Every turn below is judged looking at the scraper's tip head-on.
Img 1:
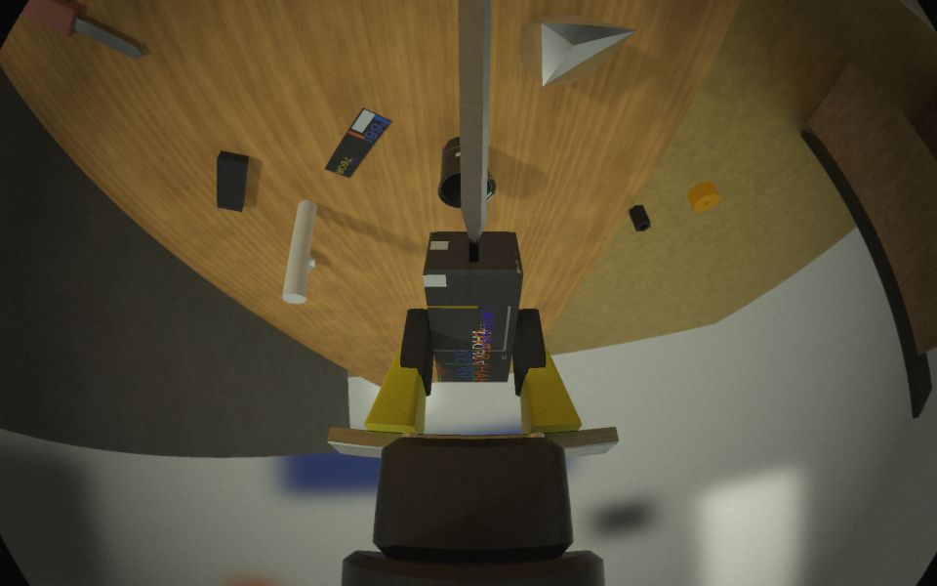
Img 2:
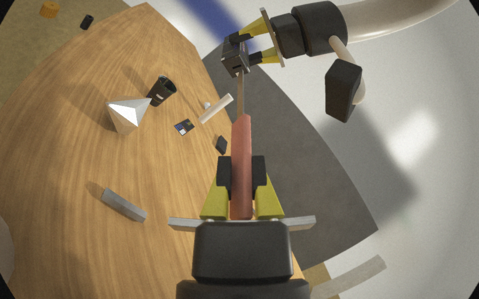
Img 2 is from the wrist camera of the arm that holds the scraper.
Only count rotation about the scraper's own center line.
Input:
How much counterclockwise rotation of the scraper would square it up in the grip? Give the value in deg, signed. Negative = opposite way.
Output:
-32
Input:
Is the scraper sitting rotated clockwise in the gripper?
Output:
no
